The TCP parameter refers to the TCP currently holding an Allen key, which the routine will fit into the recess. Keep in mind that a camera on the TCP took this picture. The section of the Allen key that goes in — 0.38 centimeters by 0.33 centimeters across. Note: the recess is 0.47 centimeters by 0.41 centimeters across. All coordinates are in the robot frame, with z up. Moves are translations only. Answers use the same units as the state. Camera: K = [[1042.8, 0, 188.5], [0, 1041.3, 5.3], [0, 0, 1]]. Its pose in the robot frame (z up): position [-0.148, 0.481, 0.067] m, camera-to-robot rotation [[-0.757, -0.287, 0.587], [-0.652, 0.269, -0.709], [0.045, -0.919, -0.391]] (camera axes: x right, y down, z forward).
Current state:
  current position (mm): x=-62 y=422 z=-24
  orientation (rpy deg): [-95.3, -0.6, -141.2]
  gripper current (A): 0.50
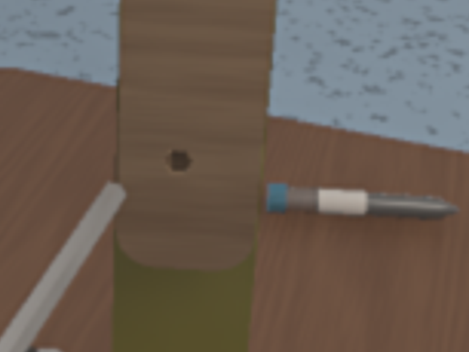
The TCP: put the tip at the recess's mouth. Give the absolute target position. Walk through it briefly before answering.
Now at x=-62 y=422 z=-24
Move by x=4 y=-20 z=-5
x: -62 + 4 = -58
y: 422 - 20 = 402
z: -24 - 5 = -29
=> x=-58 y=402 z=-29
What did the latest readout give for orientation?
[-95.3, -0.6, -141.2]
